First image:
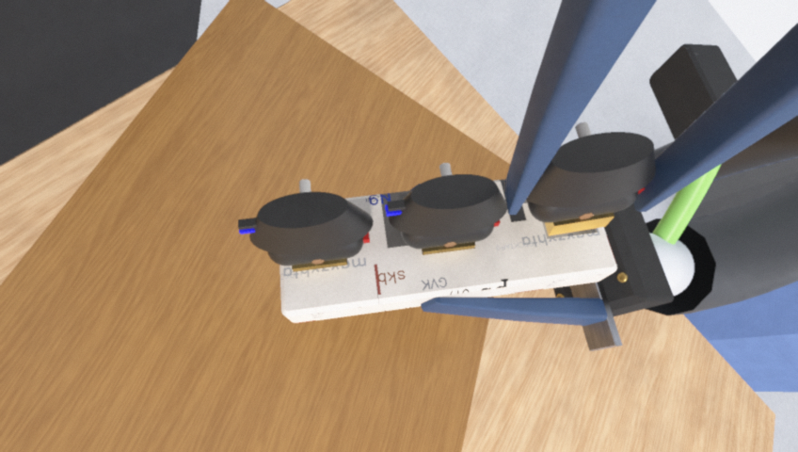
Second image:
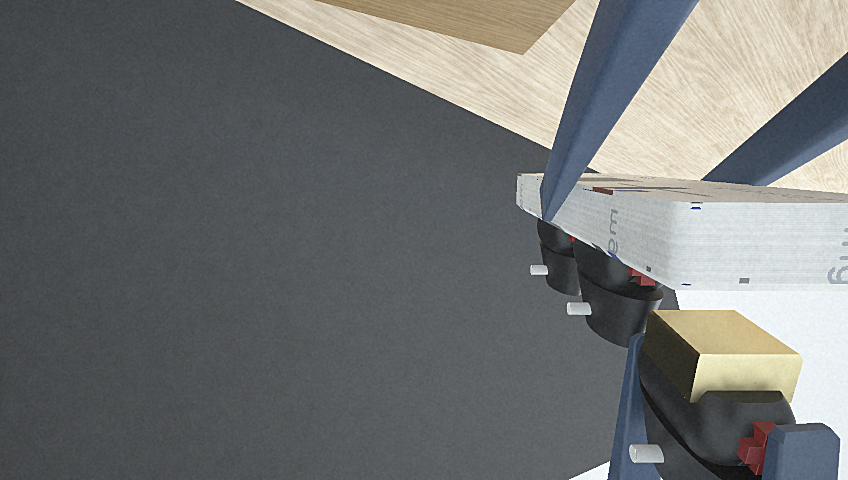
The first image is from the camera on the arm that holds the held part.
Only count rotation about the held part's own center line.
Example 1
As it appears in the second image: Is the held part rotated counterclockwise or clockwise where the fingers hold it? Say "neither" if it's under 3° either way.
clockwise

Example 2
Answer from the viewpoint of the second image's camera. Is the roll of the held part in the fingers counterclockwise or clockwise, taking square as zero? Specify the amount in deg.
6° clockwise
